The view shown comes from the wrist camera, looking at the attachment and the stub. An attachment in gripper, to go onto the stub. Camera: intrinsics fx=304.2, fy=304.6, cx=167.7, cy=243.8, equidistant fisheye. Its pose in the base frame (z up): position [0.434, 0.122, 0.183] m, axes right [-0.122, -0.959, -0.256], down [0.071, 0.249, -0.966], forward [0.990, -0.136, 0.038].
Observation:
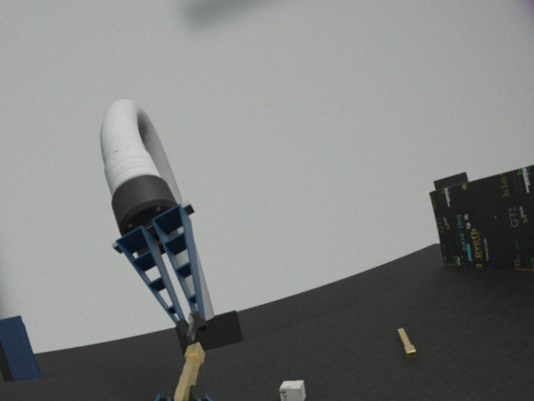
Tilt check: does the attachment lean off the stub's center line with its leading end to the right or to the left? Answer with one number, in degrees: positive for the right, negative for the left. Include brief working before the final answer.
Leading end at [196, 350]
50 mm back along its center line: [186, 386]
If it were straight, that would be at [190, 383]
The difference has a component of 3.6 px to the left
At about 1.67 px/mm, that's 3.6 / 1.67 = 2.2 mm
Its back end leans asin(2.2 / 50) = 3° that way, so its leading end points to the right
Answer: 3
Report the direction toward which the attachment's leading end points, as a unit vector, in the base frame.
[0.93, -0.36, 0.10]
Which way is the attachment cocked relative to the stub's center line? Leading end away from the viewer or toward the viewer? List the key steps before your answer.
Leading end at [196, 350]
50 mm back along its center line: [186, 386]
If it were straight, that would be at [190, 383]
The difference has a component of 3.6 px away from the viewer
At about 1.39 px/mm, that's 3.6 / 1.39 = 2.6 mm
Its back end leans asin(2.6 / 50) = 3° that way, so its leading end points toward the viewer
Answer: toward
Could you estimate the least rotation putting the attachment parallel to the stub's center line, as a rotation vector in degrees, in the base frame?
[0, 2, 4]
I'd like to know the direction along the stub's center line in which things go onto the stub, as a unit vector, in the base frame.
[0.95, -0.30, 0.07]
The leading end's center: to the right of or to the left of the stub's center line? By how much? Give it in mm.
right, 6.8 mm
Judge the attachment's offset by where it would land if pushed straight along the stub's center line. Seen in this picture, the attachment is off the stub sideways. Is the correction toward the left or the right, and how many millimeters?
Toward the left, 6.8 mm
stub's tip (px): [189, 339]
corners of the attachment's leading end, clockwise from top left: [187, 346], [198, 341], [205, 354], [194, 358]
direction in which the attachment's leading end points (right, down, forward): [0.21, -0.12, 0.97]
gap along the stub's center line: 17.0 mm
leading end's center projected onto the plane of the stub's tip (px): [198, 341]
